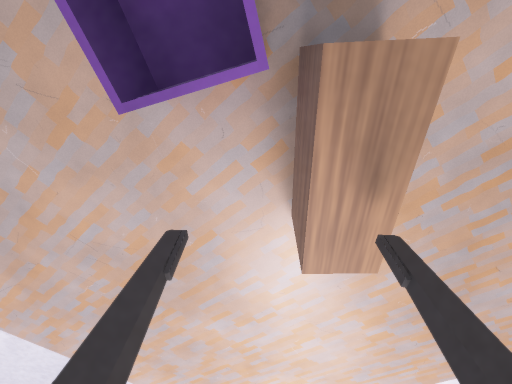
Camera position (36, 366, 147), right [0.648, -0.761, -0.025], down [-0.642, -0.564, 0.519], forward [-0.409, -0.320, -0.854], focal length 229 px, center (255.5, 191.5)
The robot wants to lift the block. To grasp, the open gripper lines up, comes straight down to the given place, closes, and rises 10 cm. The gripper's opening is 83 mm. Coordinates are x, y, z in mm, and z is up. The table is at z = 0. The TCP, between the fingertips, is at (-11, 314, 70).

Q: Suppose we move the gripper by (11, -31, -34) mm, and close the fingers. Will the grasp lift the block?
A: Yes
